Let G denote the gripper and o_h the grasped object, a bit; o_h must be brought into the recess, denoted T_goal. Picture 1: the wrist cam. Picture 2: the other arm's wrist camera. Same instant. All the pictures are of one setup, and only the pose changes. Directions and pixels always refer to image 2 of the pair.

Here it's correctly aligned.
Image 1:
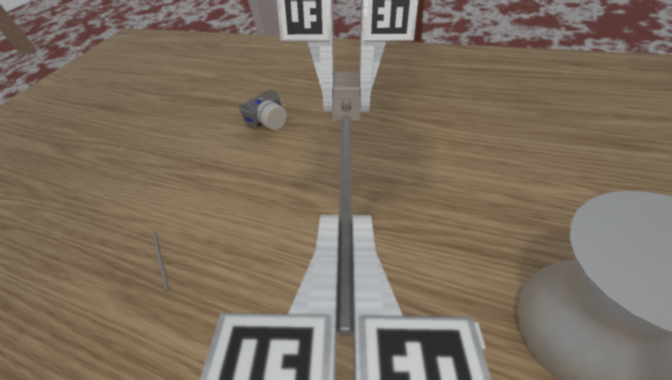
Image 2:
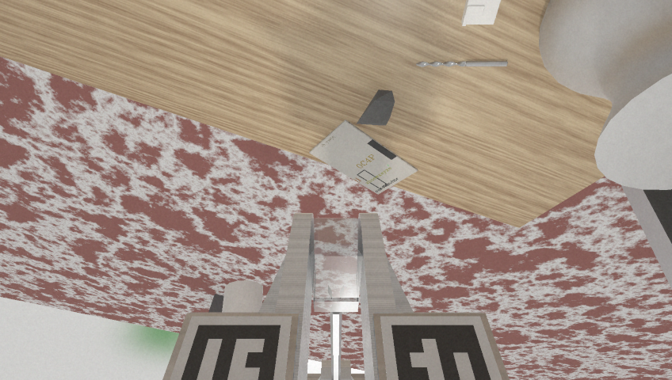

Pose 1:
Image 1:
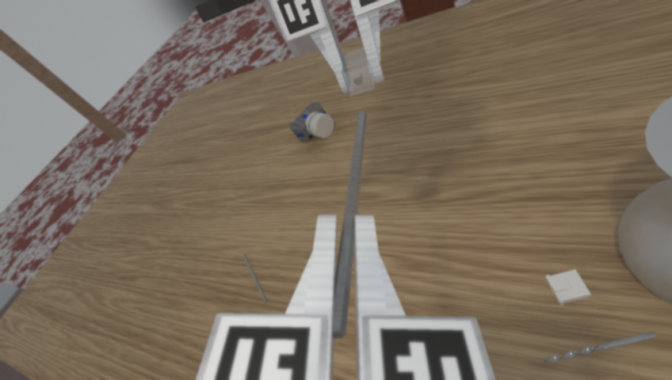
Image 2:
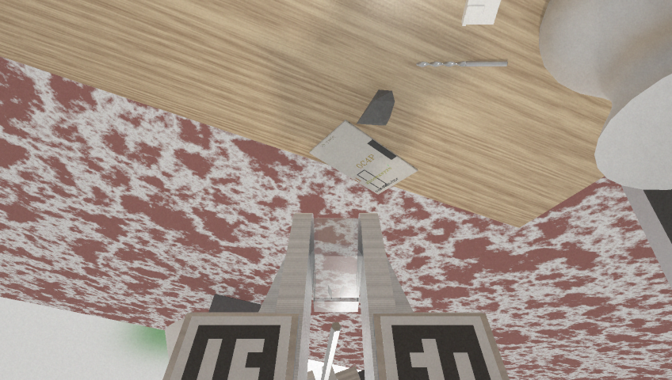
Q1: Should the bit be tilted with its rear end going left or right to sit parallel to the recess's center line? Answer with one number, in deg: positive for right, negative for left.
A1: 5

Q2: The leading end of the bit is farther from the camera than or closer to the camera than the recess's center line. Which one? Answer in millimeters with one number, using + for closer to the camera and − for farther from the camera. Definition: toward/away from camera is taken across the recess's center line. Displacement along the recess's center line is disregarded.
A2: -2.4

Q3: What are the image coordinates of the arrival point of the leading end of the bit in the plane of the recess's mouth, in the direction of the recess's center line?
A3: [336, 284]

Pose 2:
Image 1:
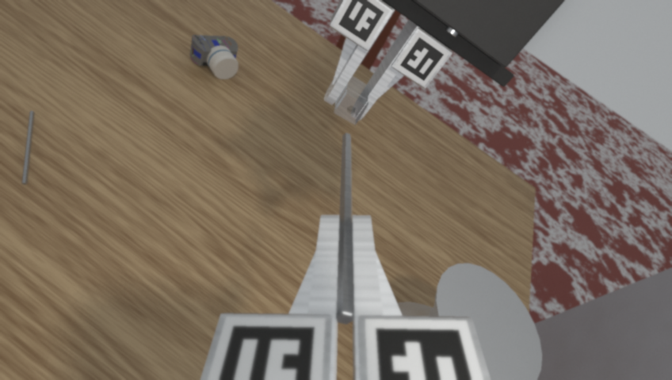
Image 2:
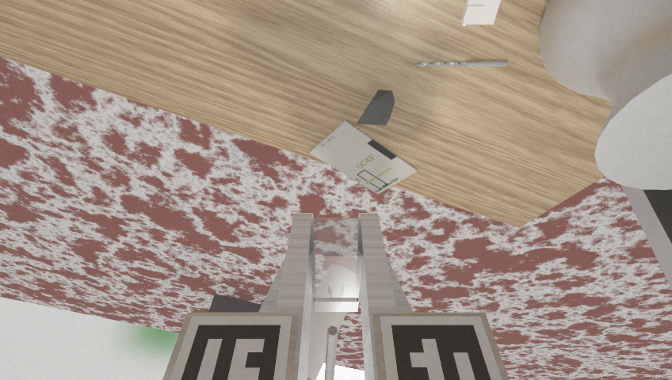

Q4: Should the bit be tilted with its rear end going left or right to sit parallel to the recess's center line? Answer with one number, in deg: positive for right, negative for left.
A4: 3

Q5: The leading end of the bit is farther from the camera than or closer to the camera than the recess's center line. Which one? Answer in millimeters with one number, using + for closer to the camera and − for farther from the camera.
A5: -0.5

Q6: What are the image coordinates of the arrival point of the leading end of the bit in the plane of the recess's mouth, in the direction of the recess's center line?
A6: [332, 291]

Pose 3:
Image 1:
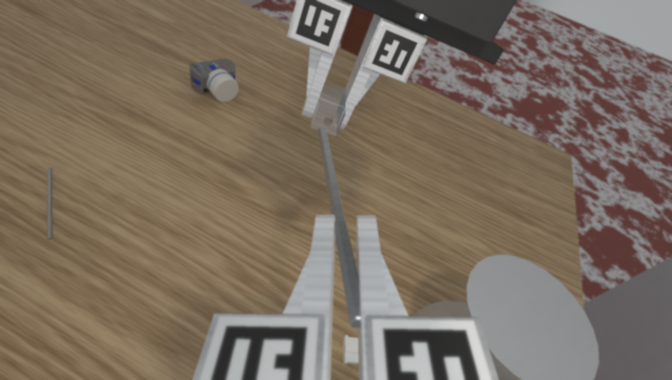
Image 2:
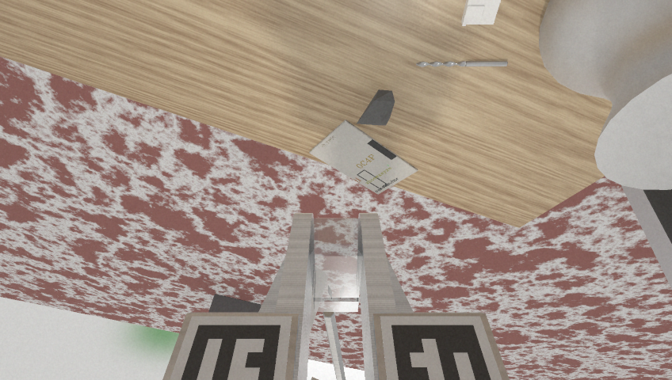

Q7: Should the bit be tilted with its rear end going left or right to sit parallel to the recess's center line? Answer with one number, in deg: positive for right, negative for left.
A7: -6

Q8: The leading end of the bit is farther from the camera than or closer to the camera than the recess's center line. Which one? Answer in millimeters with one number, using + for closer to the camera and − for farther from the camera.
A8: 0.5

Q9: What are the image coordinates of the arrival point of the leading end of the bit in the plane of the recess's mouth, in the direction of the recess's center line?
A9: [328, 295]

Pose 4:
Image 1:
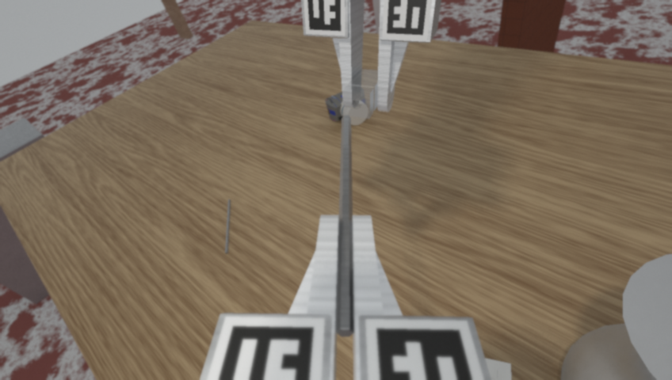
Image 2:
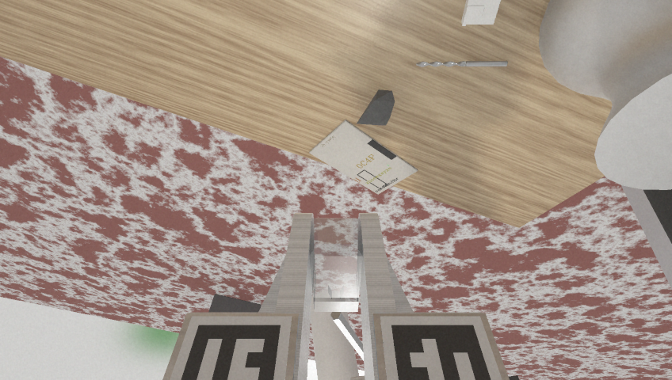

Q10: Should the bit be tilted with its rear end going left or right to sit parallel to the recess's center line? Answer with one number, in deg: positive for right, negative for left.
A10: -19

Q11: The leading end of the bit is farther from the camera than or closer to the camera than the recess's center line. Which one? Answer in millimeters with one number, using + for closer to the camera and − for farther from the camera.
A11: 0.0

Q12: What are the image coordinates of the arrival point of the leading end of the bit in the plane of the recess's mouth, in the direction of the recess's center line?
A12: [335, 293]
